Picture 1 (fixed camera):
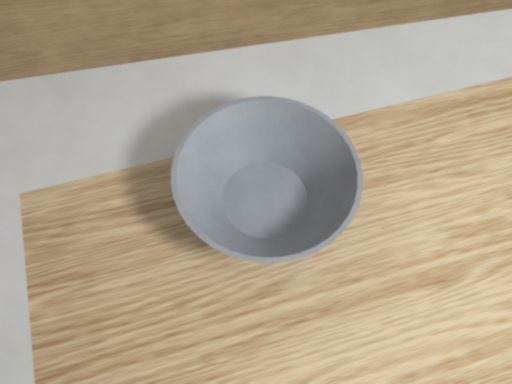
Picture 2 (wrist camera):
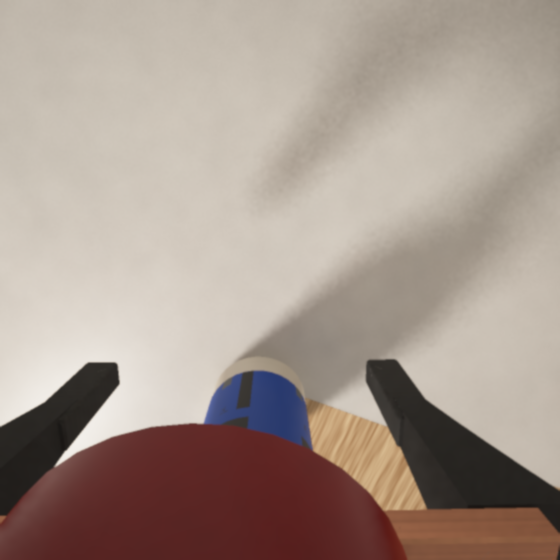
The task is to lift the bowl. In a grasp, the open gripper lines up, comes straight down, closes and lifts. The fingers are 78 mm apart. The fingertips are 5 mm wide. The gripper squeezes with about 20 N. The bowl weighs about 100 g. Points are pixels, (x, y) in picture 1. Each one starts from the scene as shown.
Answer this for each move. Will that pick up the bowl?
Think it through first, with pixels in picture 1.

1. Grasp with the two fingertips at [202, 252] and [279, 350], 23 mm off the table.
Way in: a finger hits the bowl at [203, 237].
Answer: No.

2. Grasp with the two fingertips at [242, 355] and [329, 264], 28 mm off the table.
Way in: clear.
Between the pads: nothing. They close 5 mm to the side of it.
Answer: No.
